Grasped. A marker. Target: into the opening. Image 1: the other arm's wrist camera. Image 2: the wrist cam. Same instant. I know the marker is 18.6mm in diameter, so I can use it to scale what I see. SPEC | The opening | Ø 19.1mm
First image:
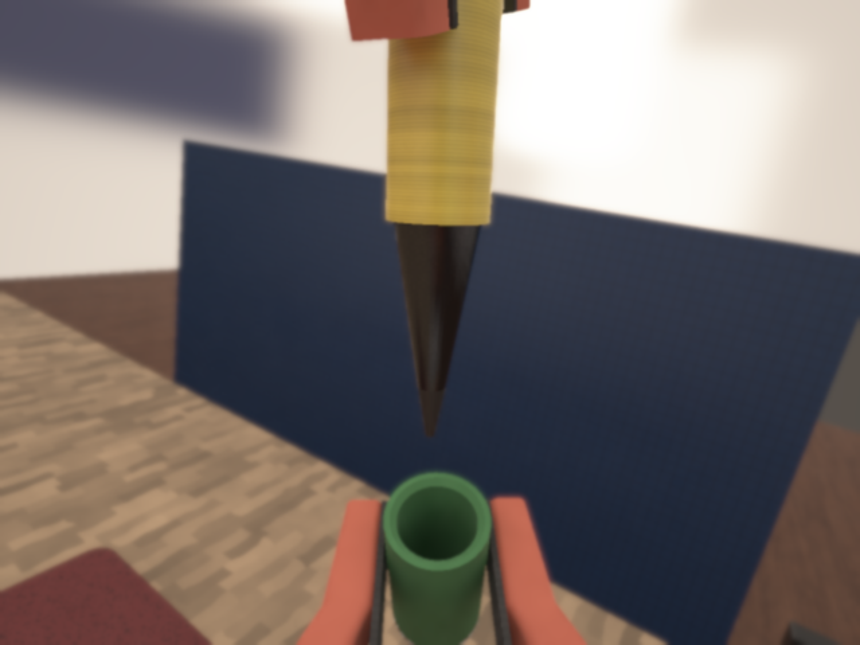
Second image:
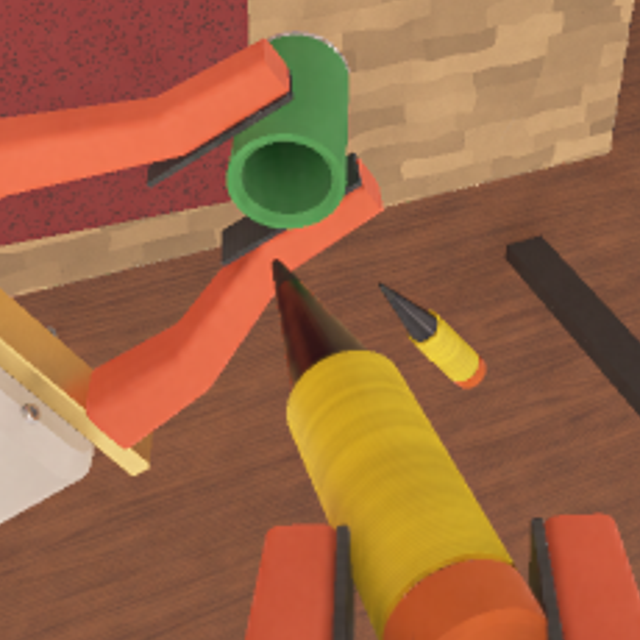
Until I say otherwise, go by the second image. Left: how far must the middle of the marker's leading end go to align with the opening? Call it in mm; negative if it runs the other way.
-0.3
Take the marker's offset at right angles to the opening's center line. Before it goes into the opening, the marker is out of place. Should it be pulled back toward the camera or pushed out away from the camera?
Pushed out
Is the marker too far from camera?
No
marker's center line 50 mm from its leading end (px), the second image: (361, 433)
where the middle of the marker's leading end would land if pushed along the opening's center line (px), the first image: (430, 513)
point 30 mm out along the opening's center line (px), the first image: (438, 429)
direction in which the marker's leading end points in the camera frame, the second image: [-0.34, -0.42, 0.84]
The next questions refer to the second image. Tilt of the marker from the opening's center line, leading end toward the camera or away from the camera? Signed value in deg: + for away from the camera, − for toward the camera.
12.3
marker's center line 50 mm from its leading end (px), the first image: (439, 176)
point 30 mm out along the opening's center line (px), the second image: (275, 280)
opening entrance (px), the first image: (437, 517)
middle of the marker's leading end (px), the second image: (275, 263)
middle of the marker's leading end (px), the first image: (429, 435)
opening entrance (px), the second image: (286, 183)
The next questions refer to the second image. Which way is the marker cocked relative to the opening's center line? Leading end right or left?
left
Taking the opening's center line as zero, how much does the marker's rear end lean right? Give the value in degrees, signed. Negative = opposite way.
17.7
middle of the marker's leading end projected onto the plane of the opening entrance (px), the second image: (285, 175)
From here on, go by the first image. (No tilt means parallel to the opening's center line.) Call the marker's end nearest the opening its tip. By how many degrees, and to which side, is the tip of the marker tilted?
1.7° to the left
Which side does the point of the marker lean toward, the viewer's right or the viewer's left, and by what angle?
The viewer's left, 1.7°
